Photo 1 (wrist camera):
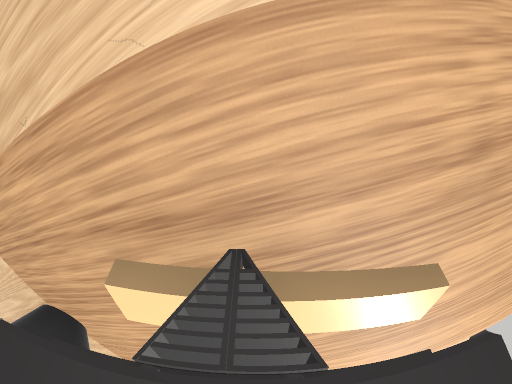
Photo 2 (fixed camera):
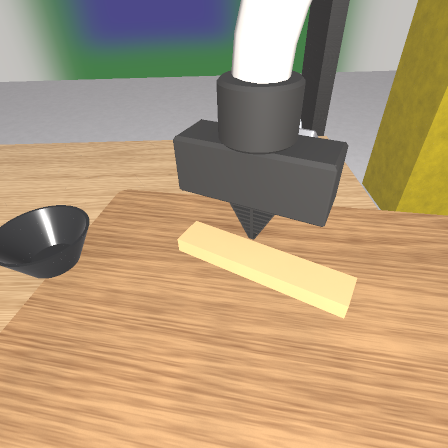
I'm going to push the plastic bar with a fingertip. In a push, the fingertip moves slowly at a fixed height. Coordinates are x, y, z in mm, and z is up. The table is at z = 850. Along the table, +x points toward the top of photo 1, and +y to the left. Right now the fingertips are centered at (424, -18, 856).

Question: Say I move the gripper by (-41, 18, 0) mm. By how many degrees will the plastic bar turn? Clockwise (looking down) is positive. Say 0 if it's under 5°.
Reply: -17

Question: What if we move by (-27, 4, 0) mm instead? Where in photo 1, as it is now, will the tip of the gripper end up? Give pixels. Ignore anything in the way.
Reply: (232, 291)

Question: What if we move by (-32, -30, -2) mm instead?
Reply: (298, 293)

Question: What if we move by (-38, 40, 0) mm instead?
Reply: (168, 298)

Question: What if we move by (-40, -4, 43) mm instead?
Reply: (246, 382)
